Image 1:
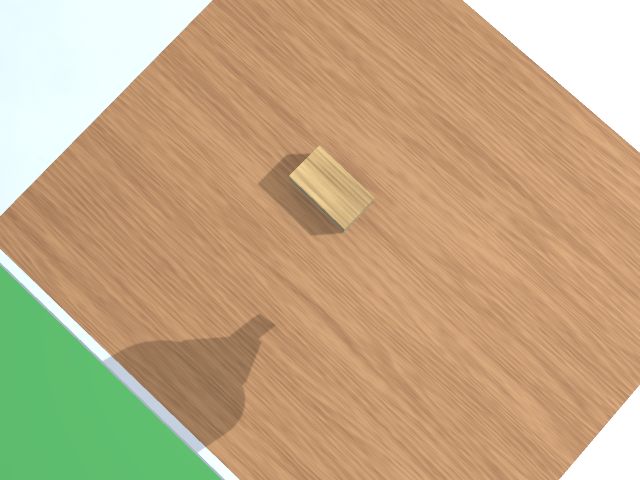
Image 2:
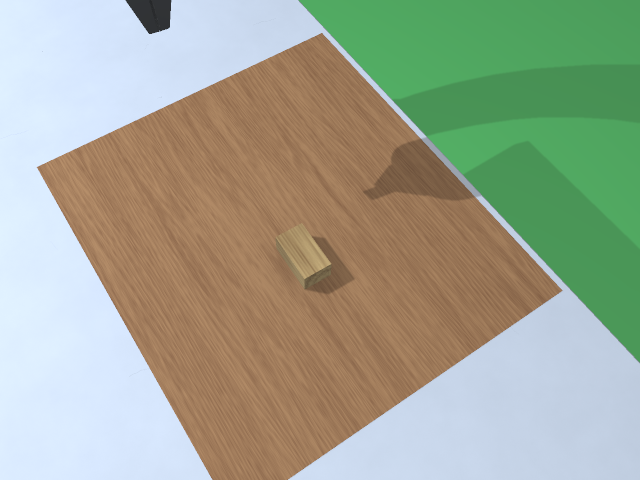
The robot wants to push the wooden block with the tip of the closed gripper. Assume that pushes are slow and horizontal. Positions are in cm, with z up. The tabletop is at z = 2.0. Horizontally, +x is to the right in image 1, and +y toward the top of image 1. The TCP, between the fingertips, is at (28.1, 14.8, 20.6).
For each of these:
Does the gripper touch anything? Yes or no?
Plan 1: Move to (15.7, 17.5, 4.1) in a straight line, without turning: No
